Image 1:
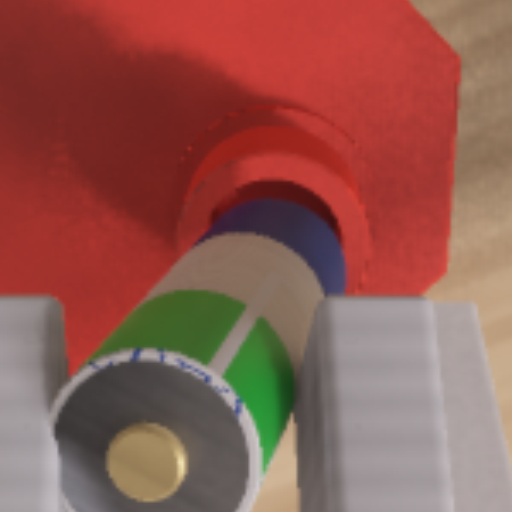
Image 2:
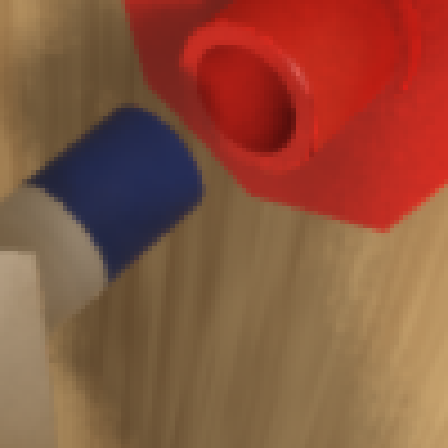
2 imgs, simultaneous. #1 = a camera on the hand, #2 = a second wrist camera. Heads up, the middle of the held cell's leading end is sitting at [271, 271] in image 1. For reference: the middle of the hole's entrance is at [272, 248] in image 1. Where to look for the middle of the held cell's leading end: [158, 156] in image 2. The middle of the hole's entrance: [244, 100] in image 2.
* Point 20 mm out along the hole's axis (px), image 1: [270, 296]
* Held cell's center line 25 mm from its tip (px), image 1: [222, 346]
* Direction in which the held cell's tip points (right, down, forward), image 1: [0.24, -0.22, 0.94]
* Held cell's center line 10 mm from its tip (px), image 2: [95, 208]
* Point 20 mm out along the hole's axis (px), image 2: [138, 184]
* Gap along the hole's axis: 15.4 mm
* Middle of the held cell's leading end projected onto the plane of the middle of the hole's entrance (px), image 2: [237, 92]
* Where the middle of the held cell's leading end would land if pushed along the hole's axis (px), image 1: [272, 237]
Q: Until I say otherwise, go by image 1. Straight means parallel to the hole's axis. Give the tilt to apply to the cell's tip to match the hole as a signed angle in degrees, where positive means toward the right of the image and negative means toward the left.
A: -8°
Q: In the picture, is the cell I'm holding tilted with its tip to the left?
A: No
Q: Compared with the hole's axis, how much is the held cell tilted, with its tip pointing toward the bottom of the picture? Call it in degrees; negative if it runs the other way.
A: 0
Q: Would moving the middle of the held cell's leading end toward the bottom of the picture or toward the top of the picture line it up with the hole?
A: Down
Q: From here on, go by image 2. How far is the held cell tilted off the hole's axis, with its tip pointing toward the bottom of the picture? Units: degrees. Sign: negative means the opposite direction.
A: -2
